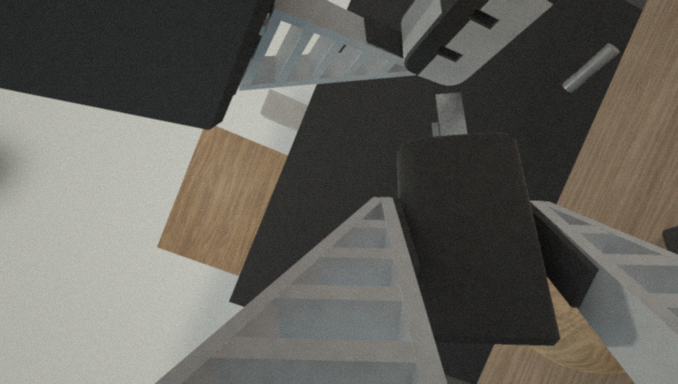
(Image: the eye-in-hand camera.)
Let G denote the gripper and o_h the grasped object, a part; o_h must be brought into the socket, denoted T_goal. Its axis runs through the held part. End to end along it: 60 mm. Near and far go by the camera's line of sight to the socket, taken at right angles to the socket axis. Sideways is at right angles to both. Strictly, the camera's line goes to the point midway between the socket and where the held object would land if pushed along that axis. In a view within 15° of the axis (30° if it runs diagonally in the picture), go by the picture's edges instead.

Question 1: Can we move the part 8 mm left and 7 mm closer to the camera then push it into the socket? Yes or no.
No. That move goes the wrong way. Roll the part 35° clockwise, as seen from its rear end. Move the part 8 mm right and 7 mm closer to the camera. Then push it straight in.

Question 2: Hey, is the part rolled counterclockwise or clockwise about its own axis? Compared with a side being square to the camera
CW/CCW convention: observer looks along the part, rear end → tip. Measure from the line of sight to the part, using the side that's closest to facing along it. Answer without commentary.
Clockwise

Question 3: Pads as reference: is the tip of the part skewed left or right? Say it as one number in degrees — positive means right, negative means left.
0

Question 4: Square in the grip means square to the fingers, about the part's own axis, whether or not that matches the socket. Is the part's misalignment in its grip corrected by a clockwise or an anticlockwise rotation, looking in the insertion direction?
Clockwise

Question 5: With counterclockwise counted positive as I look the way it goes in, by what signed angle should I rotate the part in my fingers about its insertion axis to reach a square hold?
-10°
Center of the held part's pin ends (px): (444, 109)
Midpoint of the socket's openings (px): (465, 37)
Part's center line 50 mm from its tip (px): (468, 294)
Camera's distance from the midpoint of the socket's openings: 10.4 cm
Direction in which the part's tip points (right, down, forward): [0.02, -0.92, 0.40]
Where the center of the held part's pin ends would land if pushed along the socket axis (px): (439, 64)
